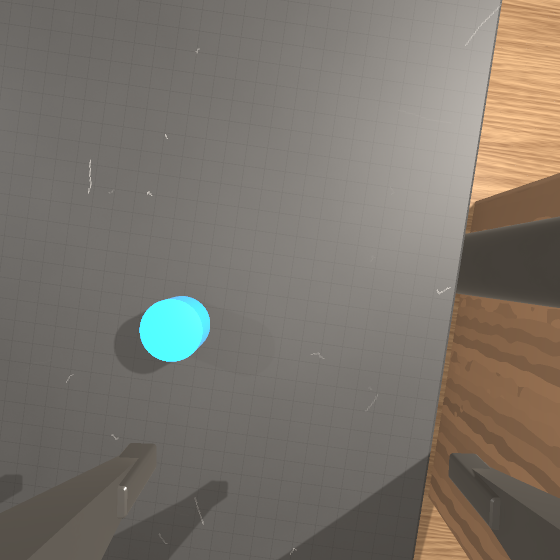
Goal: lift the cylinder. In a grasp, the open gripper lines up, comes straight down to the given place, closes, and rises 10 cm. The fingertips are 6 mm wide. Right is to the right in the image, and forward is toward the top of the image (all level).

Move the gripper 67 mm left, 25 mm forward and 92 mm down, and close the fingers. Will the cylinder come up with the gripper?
Yes

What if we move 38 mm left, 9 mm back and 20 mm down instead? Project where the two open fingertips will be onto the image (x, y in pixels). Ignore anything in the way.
(72, 454) and (323, 461)

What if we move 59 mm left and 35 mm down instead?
(42, 415) and (271, 422)
